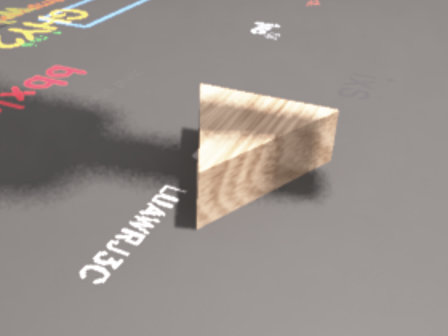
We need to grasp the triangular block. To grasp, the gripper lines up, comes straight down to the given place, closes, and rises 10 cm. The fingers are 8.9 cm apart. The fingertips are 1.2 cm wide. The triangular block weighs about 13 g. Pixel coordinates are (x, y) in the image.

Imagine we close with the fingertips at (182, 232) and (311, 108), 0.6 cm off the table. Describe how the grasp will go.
It's held firmly, and lifts cleanly.
